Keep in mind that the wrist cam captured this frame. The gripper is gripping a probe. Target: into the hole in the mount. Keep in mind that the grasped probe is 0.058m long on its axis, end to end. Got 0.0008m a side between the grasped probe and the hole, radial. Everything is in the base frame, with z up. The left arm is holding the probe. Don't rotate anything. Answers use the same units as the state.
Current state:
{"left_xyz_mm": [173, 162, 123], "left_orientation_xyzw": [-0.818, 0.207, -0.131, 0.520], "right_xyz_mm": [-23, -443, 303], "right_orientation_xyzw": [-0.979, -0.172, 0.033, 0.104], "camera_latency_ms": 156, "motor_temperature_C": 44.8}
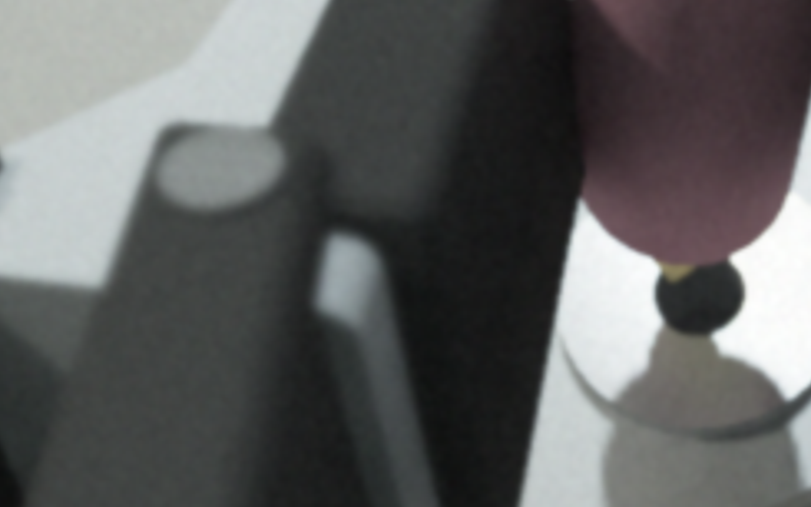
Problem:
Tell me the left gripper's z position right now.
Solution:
123

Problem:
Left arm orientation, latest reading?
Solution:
[-0.818, 0.207, -0.131, 0.520]
